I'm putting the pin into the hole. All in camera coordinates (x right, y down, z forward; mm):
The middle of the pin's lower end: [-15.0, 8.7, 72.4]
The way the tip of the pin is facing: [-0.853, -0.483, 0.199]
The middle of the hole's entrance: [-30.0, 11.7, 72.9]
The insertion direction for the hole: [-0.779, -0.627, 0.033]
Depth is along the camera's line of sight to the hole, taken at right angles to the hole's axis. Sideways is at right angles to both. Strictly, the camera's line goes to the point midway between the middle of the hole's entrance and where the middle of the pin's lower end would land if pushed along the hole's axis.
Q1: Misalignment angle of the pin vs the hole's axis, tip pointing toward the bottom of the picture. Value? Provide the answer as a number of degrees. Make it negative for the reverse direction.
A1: 5.9
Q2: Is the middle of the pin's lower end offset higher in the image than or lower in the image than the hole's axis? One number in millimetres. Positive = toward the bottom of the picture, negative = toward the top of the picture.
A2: -11.1
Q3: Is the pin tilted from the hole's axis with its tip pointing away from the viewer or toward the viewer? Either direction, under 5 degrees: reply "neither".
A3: away
